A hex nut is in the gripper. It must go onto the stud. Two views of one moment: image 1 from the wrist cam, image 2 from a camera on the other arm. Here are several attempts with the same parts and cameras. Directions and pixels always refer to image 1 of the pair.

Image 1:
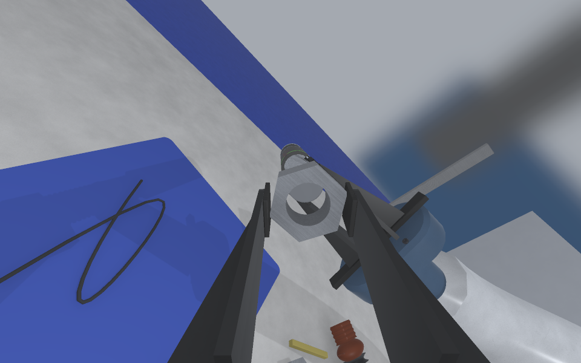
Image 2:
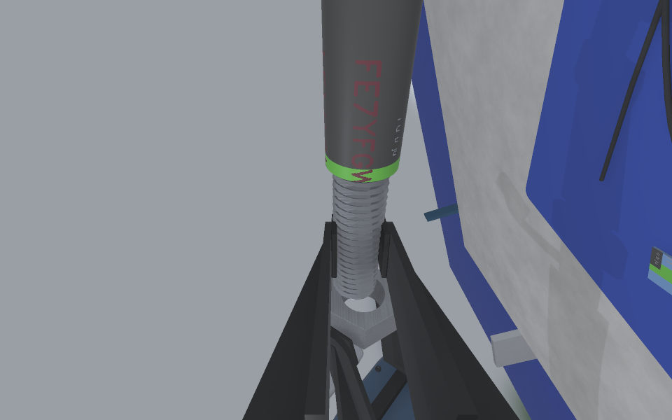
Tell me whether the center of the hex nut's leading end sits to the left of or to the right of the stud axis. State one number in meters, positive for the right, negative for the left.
0.0000
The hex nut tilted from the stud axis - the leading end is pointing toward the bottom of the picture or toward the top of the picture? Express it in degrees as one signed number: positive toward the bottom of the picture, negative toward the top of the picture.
0
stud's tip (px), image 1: (305, 185)

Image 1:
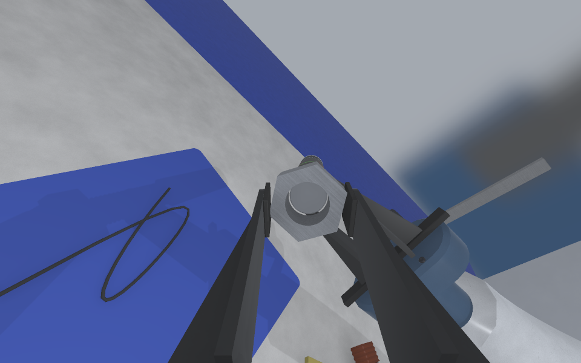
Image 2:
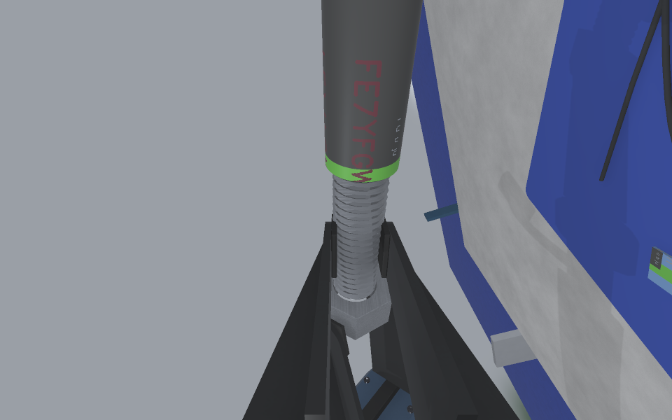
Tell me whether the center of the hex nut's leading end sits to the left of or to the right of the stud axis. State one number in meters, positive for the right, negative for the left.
0.0000
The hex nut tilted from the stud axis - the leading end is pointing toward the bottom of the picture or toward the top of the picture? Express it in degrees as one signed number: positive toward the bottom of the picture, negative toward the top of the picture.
0
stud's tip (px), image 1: (308, 196)

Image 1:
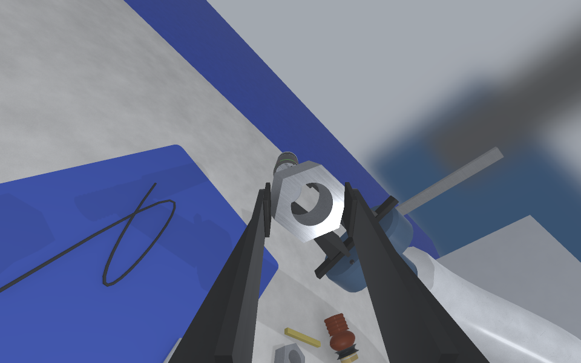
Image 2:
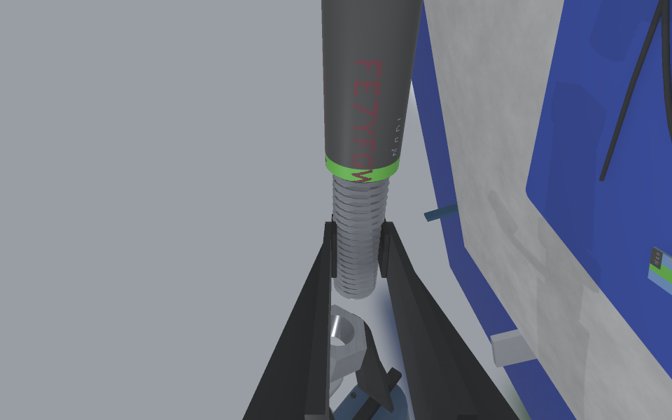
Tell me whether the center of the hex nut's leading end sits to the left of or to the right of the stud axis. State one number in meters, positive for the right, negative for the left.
0.0091
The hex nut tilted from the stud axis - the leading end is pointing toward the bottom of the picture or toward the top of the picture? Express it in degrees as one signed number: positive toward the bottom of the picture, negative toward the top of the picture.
0
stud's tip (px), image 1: (286, 189)

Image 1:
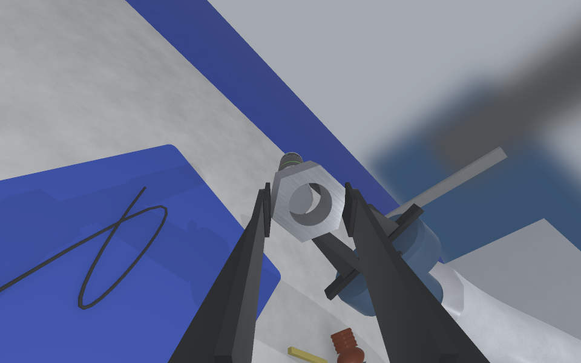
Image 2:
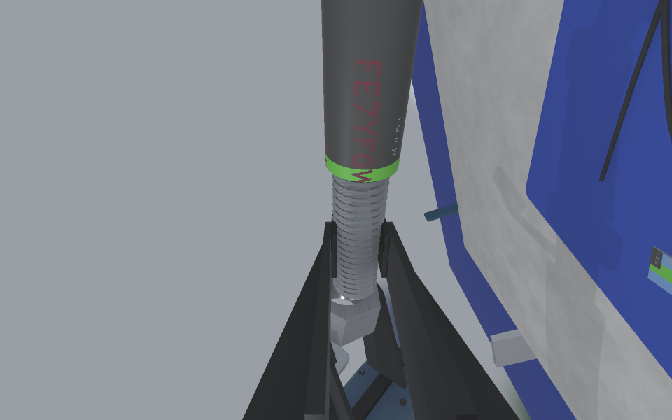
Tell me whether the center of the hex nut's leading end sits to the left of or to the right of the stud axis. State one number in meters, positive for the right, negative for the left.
0.0043
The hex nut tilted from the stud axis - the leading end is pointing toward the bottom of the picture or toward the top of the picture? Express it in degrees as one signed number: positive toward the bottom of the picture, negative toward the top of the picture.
-1
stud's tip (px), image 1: (294, 199)

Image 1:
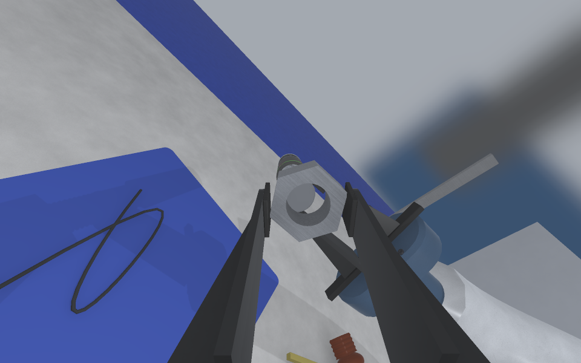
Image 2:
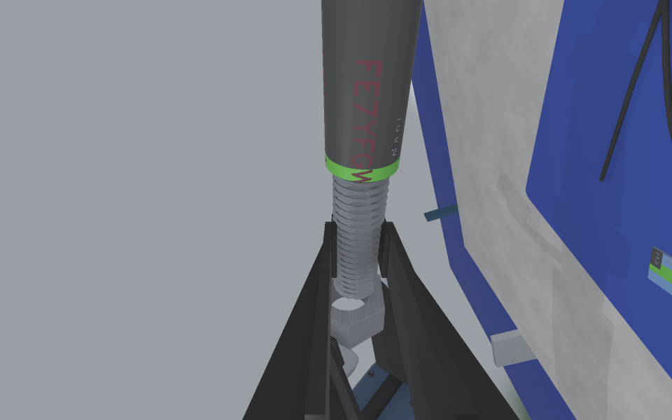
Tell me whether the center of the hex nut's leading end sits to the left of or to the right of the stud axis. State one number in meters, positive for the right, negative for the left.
0.0054
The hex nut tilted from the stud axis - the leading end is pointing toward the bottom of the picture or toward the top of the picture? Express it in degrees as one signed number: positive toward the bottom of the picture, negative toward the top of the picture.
-3
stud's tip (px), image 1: (296, 194)

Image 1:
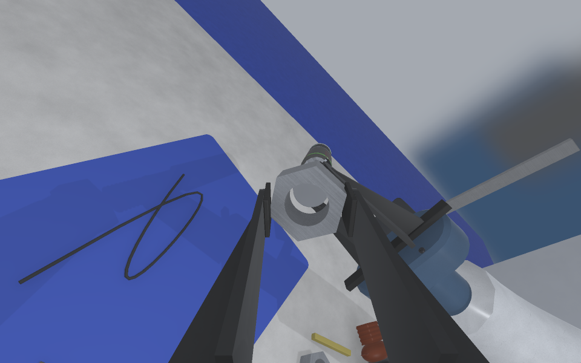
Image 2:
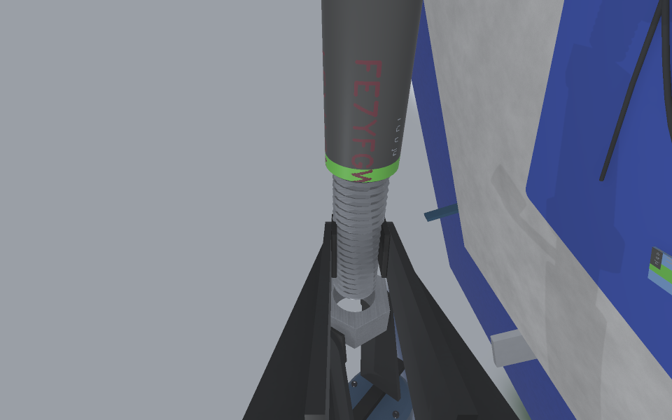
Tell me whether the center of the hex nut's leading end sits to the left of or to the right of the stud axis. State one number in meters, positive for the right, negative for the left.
0.0000
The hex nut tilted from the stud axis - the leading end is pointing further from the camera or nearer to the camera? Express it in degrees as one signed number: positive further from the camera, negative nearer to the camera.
0
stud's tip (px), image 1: (310, 190)
